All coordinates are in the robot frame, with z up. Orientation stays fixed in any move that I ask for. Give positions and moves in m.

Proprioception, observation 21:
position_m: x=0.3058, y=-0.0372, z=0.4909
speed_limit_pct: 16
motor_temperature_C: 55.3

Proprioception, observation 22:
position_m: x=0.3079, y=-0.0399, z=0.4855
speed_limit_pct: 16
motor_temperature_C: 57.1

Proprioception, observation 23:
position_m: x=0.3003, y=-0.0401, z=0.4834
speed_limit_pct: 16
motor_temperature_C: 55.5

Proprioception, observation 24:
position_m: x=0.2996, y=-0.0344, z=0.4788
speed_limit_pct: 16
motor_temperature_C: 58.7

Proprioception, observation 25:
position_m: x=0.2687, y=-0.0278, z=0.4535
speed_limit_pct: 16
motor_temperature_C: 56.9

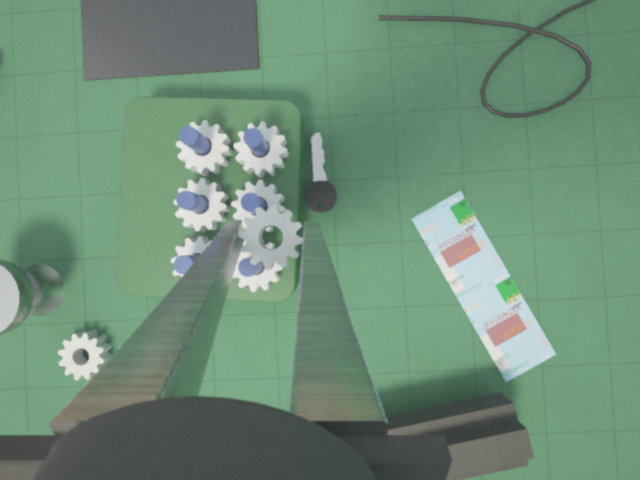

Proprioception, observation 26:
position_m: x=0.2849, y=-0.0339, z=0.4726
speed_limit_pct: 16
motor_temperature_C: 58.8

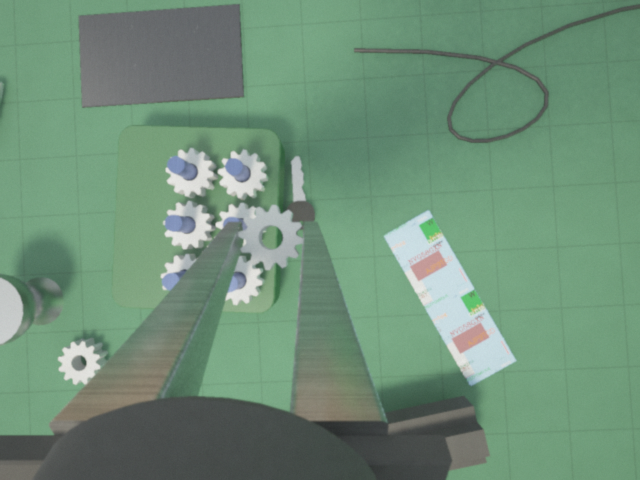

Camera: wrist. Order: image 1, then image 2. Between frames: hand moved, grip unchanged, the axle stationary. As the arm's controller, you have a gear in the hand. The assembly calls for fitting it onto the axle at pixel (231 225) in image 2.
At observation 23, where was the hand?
x=0.3003, y=-0.0401, z=0.4834
